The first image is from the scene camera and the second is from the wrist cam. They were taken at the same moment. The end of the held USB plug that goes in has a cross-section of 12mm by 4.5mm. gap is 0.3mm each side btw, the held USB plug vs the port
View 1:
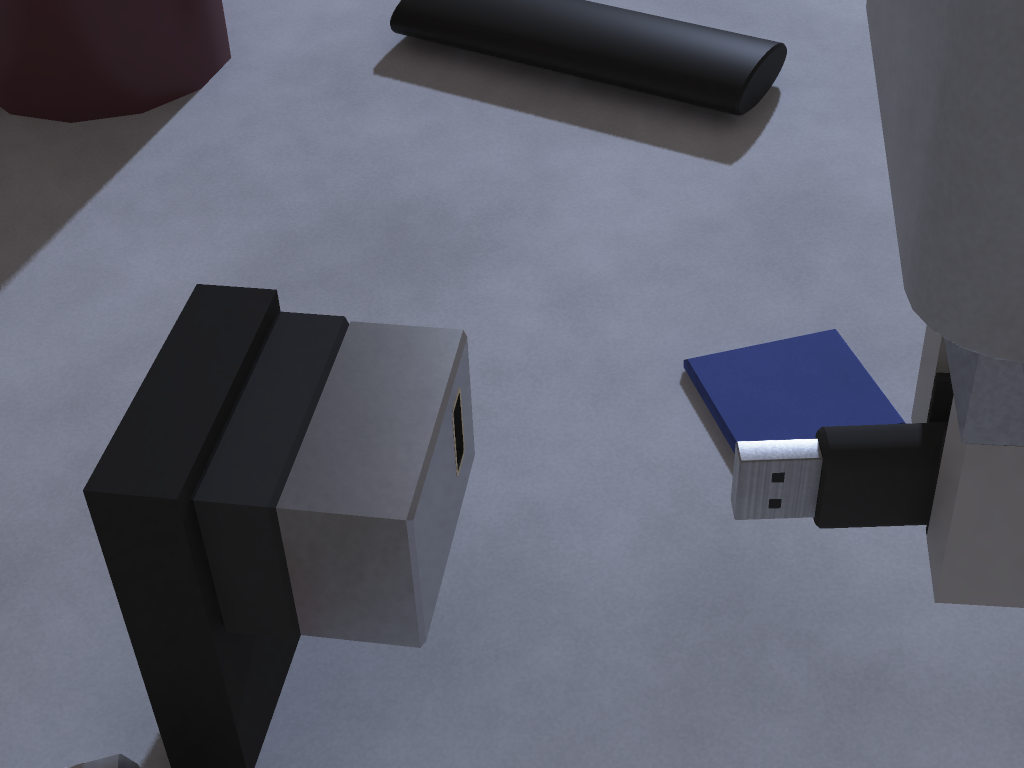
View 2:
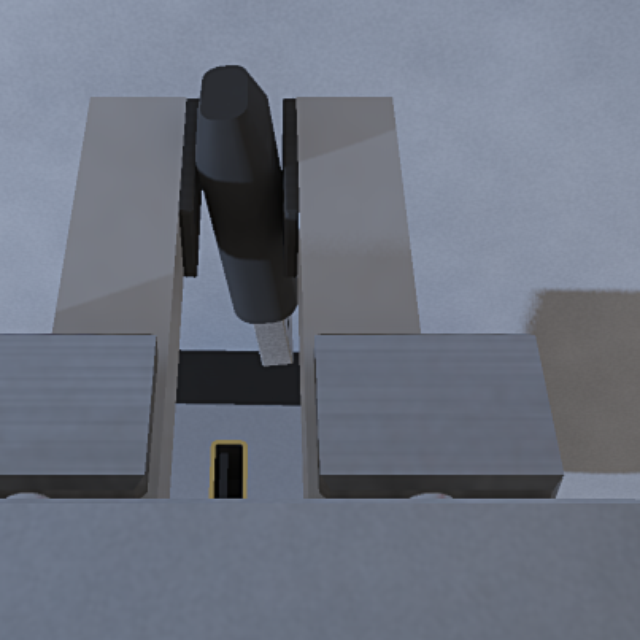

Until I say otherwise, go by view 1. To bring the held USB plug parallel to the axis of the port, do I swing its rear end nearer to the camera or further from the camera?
nearer
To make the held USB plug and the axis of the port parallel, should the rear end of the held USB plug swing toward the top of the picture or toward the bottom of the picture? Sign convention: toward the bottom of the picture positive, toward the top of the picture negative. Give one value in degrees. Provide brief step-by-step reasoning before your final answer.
Leading end at [734, 481]
20 mm back along its center line: [872, 476]
If it were straight, that would be at [875, 493]
The difference has a component of 16.9 px toward the top of the picture
At about 6.91 px/mm, that's 16.9 / 6.91 = 2.4 mm
Its rear end leans asin(2.4 / 20) = 7° that way, so its leading end points toward the bottom of the picture
So: 7
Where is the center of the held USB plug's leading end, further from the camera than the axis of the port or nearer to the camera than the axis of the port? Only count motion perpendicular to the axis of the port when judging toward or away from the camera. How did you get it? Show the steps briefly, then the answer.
View 1: leading end at [734, 481], port at [458, 432]
View 2: leading end at [277, 332], port at [228, 474]
Let g be the gap along the axis, d the offset away from view 1's camera, and s the offset downward in view 1
s ≈ 3.7 mm
In view 1 it looks 40.8 mm out along the axis: 0.98 g + 0.17 d = 40.8
In view 2 it looks 7.0 mm across the axis (right is positive): -0.72 d + 0.69 s = 7.0
Solving: g = 42.7 mm, d = -6.2 mm
So: nearer
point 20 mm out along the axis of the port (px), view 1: [587, 443]
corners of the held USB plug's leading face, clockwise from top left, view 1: [735, 440], [739, 462], [734, 521], [730, 499]
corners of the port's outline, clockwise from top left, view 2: [215, 443], [243, 444], [242, 507], [213, 507]
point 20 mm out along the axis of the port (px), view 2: [229, 409]
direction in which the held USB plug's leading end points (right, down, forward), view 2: [0.14, 0.71, 0.69]
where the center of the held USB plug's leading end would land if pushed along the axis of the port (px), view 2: [268, 483]
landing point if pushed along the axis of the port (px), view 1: [449, 456]
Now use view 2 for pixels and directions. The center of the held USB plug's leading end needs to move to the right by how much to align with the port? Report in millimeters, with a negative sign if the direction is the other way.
-7.1
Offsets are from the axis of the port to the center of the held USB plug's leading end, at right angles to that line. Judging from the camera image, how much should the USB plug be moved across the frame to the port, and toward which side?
7.1 mm toward the left
